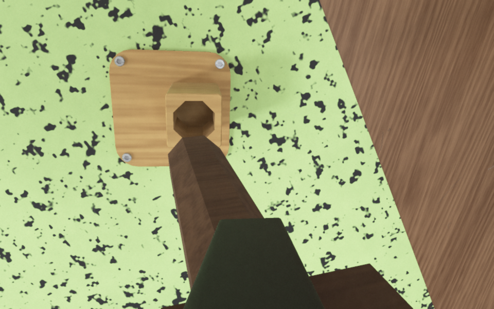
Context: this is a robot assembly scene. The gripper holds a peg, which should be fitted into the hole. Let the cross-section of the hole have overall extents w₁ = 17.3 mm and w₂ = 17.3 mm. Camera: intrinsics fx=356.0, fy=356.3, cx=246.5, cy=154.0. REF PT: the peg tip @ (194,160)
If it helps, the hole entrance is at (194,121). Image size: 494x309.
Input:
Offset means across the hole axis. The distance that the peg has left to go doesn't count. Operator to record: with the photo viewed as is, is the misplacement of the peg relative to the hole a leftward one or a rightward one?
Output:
Rightward
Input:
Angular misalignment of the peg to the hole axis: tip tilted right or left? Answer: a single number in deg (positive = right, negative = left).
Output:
-8
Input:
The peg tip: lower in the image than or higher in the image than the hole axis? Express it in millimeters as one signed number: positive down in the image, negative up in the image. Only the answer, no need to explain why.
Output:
1.1
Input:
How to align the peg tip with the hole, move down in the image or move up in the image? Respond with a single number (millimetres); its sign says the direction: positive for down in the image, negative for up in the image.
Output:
-1.1
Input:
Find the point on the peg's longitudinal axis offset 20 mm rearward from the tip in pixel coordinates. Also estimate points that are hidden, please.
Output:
(205,186)
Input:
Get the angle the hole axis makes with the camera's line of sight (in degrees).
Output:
14
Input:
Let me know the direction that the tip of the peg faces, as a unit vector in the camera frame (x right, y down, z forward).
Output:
[-0.26, -0.32, 0.91]
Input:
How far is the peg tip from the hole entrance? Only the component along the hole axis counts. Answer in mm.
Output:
Can't tell exactly from nearly end-on: probably 37 to 53 mm. A look from the side would help.
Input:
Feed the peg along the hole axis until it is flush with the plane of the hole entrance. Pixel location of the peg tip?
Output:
(196,123)
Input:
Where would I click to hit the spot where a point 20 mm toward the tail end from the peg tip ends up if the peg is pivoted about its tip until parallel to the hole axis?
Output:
(193,187)
